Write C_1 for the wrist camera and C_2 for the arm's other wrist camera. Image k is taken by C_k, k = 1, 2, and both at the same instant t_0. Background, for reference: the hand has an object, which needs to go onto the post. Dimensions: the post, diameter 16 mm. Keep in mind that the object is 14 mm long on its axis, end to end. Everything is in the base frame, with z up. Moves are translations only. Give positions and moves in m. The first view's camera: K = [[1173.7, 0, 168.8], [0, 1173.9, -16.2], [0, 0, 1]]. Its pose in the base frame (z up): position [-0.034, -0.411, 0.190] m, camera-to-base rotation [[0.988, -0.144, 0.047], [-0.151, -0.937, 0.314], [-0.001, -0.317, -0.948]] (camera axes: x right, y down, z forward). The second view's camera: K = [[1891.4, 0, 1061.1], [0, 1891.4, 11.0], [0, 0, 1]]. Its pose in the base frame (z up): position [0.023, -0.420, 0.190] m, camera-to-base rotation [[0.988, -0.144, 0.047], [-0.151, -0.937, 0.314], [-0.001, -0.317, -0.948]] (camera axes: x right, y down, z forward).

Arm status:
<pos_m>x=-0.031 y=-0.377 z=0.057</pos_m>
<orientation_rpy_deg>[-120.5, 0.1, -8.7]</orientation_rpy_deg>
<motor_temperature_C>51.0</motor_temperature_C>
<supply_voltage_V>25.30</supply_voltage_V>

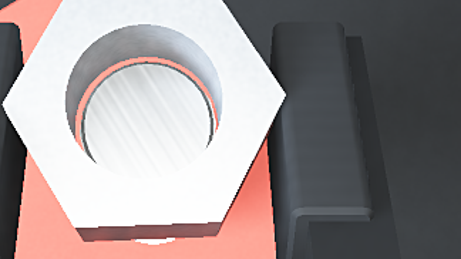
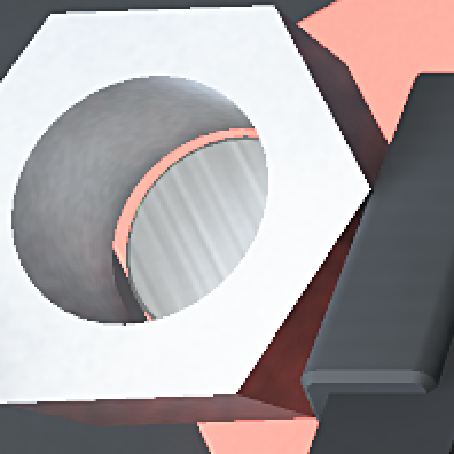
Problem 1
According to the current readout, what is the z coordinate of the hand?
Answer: 0.057
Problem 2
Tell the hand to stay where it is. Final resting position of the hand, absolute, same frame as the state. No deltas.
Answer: x=-0.031 y=-0.377 z=0.057
